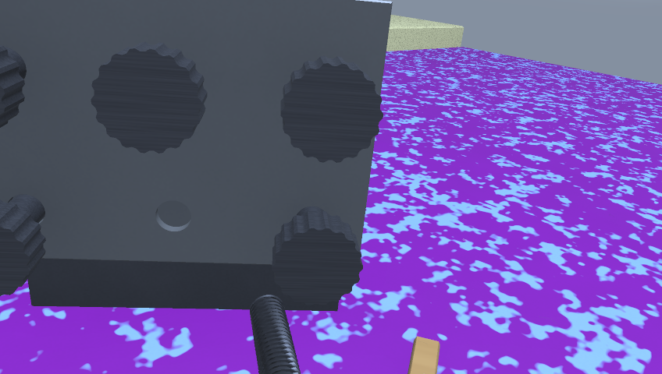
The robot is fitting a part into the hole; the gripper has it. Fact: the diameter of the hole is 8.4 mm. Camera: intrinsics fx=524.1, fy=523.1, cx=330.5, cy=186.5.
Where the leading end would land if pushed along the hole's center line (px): [267, 270]

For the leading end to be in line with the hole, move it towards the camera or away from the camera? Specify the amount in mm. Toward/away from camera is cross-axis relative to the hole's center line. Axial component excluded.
Towards, 11.1 mm

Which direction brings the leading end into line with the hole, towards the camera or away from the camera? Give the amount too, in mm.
Towards, 11.1 mm
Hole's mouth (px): [173, 216]
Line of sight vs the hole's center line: 28 degrees
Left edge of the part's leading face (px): [250, 306]

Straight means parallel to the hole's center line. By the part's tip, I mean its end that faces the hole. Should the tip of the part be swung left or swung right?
It should be swung right.

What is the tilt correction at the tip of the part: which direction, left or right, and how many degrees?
Right, 8°
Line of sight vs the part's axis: 37 degrees
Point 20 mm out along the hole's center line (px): [156, 259]
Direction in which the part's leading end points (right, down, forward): [-0.23, -0.39, 0.89]
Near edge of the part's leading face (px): [269, 293]
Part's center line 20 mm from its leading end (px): [278, 368]
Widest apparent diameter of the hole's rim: 36 px
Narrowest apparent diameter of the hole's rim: 31 px
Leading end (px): [266, 307]
